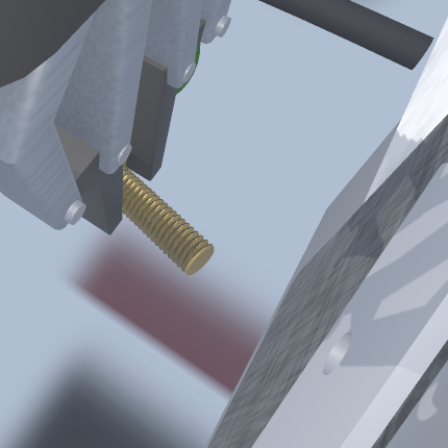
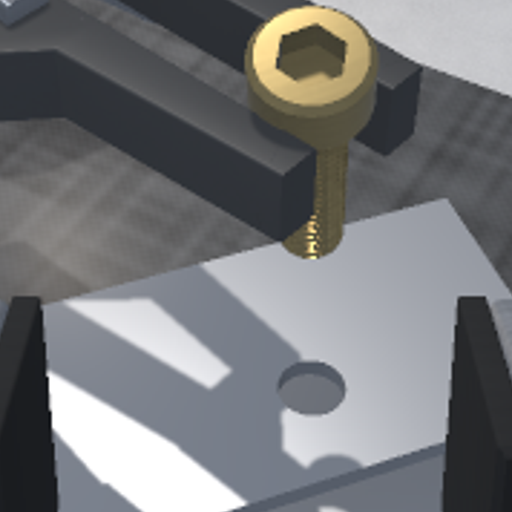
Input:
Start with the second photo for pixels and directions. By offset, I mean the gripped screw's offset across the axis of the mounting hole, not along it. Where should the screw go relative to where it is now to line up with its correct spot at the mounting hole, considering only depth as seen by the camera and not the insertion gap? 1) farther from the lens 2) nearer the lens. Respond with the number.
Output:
2
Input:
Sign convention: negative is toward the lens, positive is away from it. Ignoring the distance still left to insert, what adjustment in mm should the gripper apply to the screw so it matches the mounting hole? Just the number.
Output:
-1
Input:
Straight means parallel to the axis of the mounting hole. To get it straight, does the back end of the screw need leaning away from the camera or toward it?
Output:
Away from the camera
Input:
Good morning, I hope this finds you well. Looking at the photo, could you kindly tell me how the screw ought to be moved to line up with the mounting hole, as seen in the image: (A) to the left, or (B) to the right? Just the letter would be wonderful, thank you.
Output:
B
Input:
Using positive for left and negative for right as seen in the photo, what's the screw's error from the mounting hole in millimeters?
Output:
+2 mm
